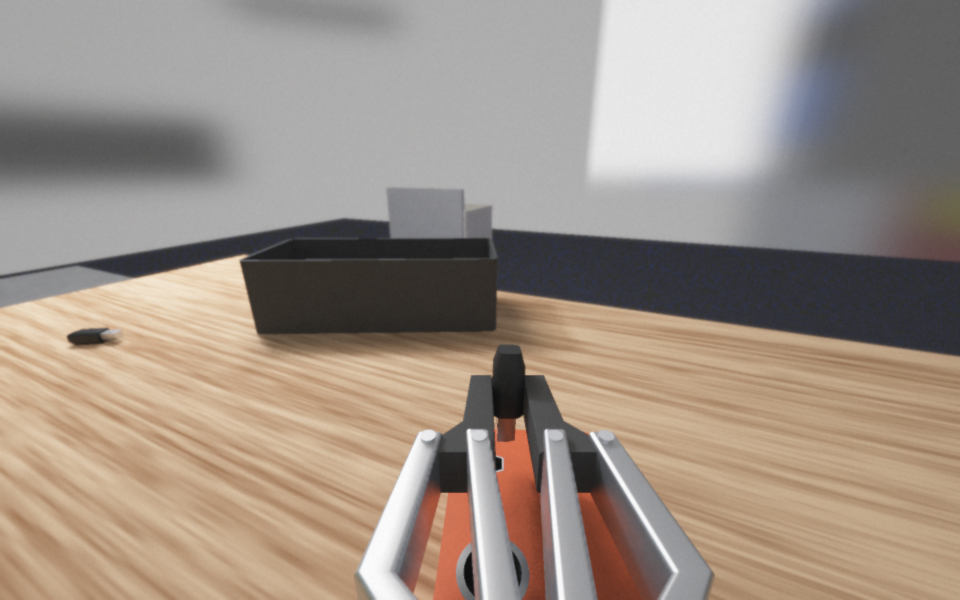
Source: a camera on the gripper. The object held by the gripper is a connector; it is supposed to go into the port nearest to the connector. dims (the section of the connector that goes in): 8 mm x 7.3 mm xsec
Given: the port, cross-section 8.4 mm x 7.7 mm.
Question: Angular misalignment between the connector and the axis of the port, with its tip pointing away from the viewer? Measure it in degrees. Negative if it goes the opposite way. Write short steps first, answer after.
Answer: If it were straight, the connector would be seen about 49° from end-on
It's seen about 57° from end-on
Its upper end leans 57 - 49 = 8° away from the viewer, so its tip points toward the viewer
Final answer: -8

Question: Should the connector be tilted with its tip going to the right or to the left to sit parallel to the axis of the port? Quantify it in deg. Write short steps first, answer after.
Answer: Tip at [505, 436]
30 mm back along its center line: [508, 368]
If it were straight, that would be at [507, 373]
The difference has a component of 1.5 px to the right
At about 2.59 px/mm, that's 1.5 / 2.59 = 0.6 mm
Its upper end leans asin(0.6 / 30) = 1° that way, so its tip points to the left
Final answer: 1 deg right

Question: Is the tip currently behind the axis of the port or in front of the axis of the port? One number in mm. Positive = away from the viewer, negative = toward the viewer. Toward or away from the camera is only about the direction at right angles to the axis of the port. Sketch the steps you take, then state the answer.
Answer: Tip at [505, 436], port at [493, 463]
Gap along the axis ≈ 14.2 mm
Pushed straight in, it lands at [504, 463]
Its miss has a component of 0.9 px away from the viewer
Scale that way ≈ 1.83 px/mm
Offset = 0.9 / 1.83 = 0.5 mm
Final answer: 0.5
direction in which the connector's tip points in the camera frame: [-0.03, 0.98, 0.21]
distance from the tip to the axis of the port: 4.9 mm
